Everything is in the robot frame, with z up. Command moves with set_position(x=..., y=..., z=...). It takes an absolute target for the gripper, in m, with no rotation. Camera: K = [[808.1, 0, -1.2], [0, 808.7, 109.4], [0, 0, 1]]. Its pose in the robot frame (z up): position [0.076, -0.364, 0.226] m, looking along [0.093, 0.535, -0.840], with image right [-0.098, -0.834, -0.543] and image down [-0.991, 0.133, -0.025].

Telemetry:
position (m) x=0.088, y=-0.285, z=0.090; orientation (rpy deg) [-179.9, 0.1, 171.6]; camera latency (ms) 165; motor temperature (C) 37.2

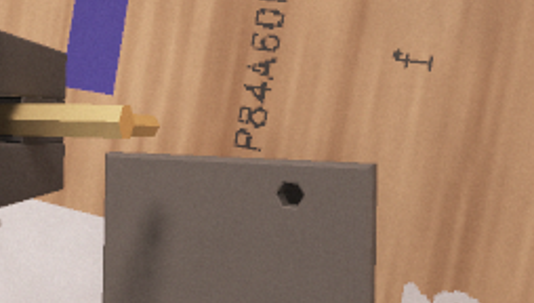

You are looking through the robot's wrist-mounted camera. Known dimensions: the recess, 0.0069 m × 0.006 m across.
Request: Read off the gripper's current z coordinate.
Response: 0.090
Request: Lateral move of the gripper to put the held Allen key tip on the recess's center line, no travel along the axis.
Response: set_position(x=0.067, y=-0.312, z=0.090)
